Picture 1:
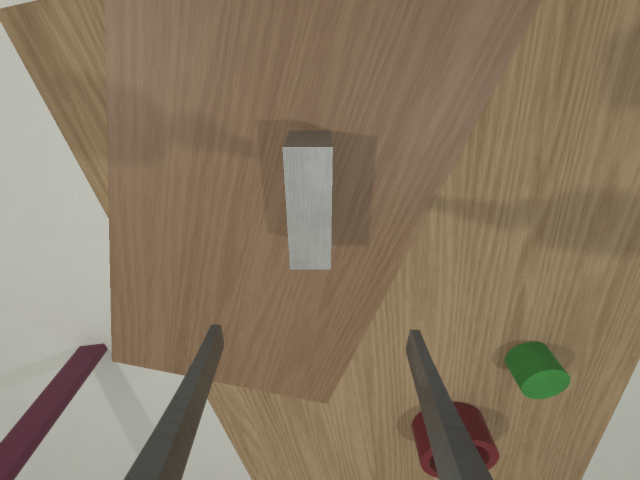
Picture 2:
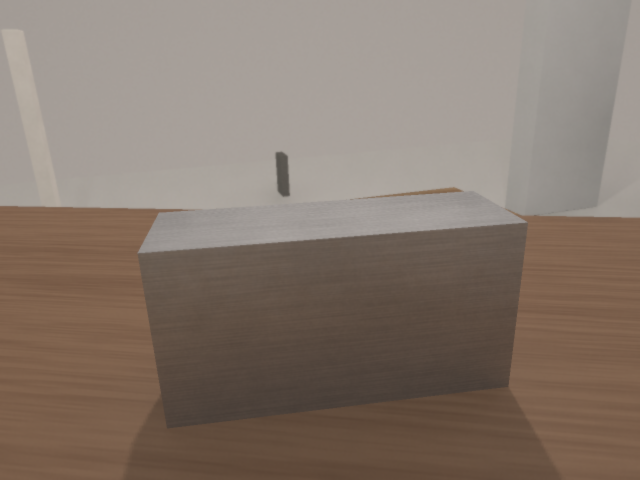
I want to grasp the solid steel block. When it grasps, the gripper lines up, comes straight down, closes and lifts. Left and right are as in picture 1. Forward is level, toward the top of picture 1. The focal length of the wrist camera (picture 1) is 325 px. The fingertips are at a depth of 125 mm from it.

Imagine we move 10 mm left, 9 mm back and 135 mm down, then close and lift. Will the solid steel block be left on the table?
No

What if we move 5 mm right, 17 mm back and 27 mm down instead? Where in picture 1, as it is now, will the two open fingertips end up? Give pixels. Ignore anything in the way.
[254, 317] and [401, 321]

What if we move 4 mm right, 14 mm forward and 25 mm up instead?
[207, 365] and [448, 371]
